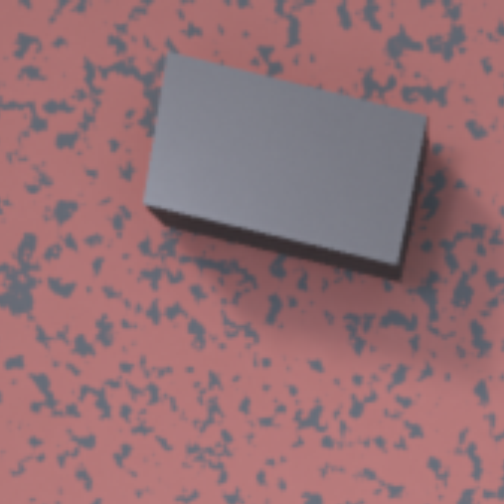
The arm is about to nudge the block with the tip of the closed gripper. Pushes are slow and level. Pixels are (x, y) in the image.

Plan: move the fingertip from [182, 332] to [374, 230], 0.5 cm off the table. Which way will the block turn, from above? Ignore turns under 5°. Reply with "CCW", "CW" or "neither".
CCW

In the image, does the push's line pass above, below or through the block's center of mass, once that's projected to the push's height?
Below it

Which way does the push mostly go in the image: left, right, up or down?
right
